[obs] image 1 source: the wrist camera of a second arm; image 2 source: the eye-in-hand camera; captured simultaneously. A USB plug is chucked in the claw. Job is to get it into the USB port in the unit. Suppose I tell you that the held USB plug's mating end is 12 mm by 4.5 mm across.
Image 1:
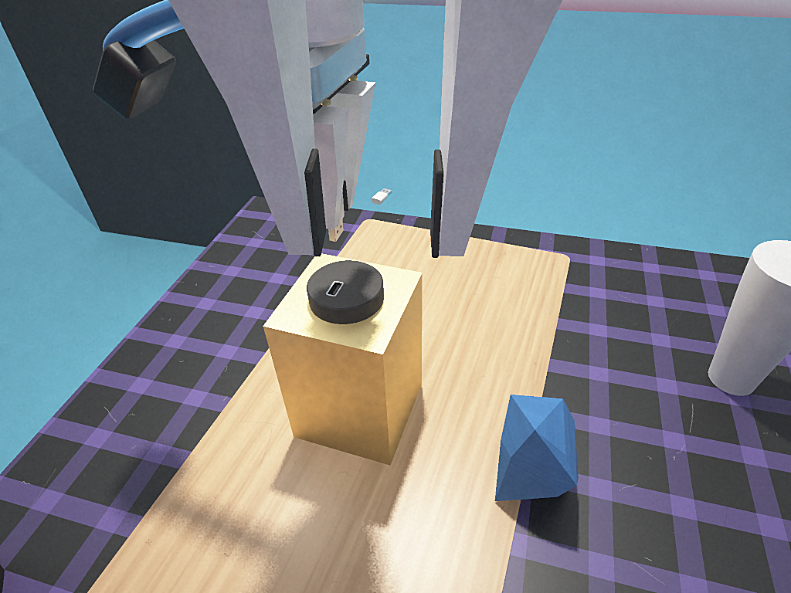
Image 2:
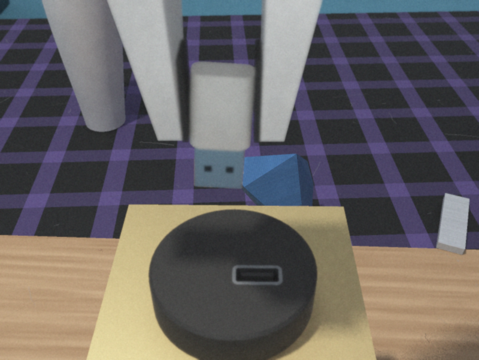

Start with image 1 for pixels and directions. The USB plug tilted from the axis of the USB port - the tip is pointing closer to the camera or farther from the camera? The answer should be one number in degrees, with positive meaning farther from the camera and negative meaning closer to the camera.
4.8
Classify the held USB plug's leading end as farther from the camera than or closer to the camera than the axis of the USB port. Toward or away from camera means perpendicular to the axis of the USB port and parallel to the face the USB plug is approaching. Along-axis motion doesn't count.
farther
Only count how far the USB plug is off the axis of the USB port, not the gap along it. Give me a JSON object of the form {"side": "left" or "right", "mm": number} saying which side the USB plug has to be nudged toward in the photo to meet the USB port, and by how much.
{"side": "left", "mm": 5.4}
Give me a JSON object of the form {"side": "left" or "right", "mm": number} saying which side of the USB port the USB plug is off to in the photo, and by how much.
{"side": "right", "mm": 5.4}
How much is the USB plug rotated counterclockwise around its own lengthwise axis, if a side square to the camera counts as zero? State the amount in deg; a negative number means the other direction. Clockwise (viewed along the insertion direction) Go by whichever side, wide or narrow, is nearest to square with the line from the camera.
-26.2
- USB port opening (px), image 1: (334, 288)
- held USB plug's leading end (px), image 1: (336, 235)
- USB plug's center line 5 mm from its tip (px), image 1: (335, 229)
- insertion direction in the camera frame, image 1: [0.03, 0.75, 0.66]
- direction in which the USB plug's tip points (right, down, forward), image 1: [-0.02, 0.70, 0.72]
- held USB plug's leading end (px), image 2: (218, 182)
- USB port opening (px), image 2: (257, 274)
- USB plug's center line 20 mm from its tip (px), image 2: (221, 112)
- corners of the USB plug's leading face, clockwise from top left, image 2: (195, 176), (242, 179), (242, 189), (194, 186)
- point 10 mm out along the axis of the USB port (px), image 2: (258, 251)
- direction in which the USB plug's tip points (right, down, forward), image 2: [-0.06, 0.81, 0.58]
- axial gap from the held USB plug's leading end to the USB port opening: 35.0 mm
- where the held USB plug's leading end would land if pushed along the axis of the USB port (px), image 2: (221, 273)
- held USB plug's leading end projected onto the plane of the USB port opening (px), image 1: (341, 278)
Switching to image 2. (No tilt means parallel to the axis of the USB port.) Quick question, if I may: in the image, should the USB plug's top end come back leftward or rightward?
It should come back 3.3° leftward.
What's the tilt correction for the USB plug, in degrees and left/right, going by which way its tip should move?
3.3° right
